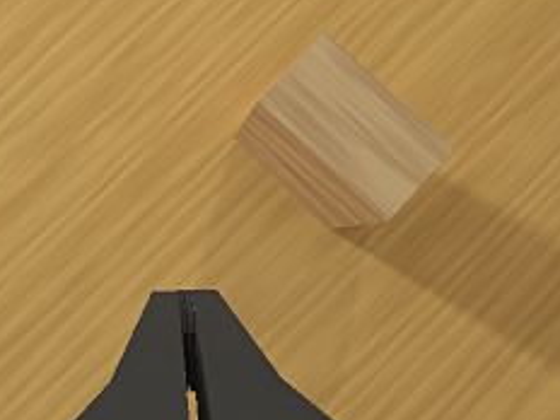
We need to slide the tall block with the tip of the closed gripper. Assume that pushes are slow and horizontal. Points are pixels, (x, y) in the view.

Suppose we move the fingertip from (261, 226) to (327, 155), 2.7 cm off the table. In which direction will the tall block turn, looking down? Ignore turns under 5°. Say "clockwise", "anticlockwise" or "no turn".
anticlockwise
